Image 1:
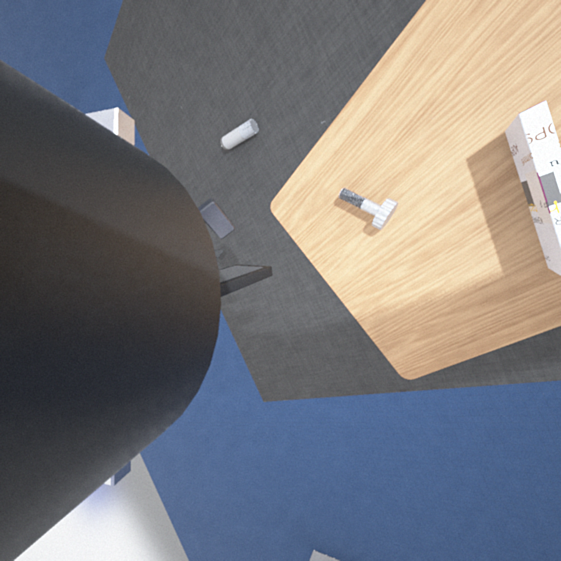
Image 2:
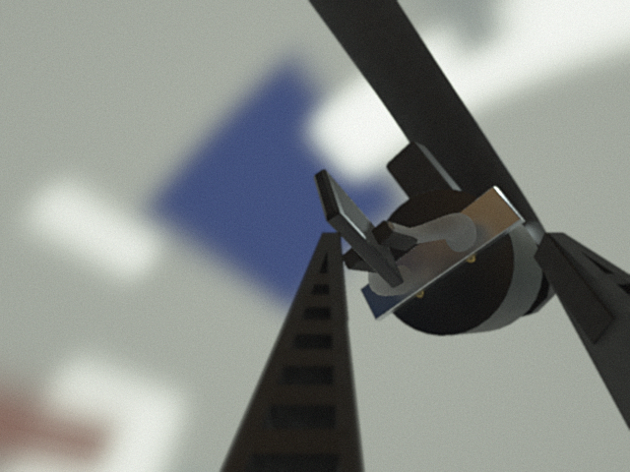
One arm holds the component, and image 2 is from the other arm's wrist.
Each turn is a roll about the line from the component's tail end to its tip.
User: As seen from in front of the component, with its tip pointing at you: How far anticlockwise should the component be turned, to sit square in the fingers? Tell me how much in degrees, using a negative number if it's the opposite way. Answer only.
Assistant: -3

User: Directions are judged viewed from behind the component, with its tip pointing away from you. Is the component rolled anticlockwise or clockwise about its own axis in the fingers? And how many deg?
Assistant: Clockwise, 3°

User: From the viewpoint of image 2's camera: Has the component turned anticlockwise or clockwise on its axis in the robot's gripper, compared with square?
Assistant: Anticlockwise
